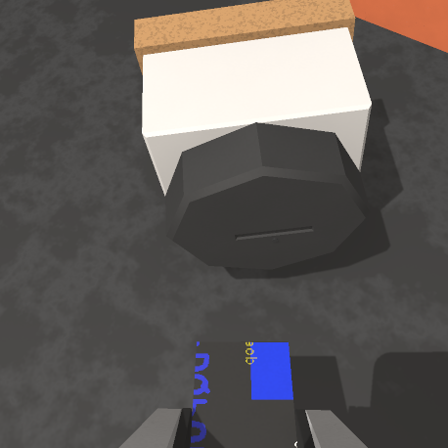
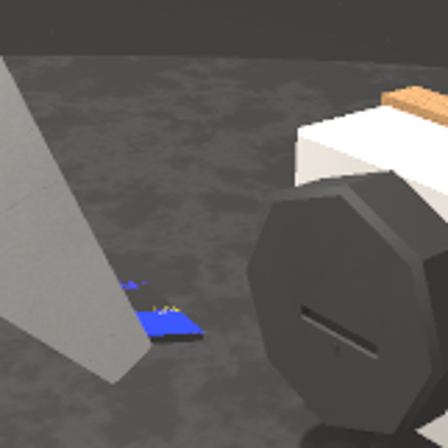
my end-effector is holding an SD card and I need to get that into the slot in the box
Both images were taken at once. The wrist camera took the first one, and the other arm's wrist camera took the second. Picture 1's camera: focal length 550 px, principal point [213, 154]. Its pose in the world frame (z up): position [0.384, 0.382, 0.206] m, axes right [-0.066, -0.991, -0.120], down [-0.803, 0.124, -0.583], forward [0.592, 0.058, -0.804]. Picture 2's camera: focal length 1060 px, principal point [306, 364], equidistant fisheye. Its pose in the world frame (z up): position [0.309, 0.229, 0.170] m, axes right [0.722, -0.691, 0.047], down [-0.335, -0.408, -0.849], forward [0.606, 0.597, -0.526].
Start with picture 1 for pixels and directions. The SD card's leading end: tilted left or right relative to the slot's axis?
right
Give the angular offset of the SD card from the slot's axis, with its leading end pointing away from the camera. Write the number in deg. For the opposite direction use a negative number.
16
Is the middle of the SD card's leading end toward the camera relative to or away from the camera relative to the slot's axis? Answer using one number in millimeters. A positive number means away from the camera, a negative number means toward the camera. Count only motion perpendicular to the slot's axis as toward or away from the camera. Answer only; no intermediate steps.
-13
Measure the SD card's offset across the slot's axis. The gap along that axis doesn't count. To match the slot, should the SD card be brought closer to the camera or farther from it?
Farther
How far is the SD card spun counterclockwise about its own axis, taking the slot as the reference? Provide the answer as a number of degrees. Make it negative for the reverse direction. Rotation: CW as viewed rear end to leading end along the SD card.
-5
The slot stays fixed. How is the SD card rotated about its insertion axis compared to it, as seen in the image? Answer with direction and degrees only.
clockwise 5 degrees
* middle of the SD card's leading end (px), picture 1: [242, 343]
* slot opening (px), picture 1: [274, 232]
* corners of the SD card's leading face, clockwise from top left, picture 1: [196, 341], [288, 341], [288, 346], [197, 345]
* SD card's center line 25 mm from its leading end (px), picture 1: [243, 441]
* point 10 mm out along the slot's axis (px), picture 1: [278, 261]
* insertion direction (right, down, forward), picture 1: [-0.07, -0.80, 0.59]
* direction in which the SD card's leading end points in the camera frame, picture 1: [0.03, -0.62, 0.78]
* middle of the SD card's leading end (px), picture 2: [172, 309]
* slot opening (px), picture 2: [337, 330]
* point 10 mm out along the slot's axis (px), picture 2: [306, 344]
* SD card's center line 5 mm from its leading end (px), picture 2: [154, 310]
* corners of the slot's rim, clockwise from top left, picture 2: [301, 306], [375, 347], [374, 356], [301, 315]
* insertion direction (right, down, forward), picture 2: [0.72, -0.34, 0.61]
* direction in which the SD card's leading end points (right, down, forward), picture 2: [0.72, -0.07, 0.69]
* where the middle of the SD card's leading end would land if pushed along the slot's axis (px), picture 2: [301, 260]
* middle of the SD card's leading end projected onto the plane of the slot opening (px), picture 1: [230, 217]
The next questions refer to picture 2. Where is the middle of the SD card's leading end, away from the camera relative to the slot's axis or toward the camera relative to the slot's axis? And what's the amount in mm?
away, 2 mm
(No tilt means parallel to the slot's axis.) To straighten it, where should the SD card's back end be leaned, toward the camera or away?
It should be leaned away from the camera.
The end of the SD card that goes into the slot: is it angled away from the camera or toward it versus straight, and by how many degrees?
Away from the camera, 7°
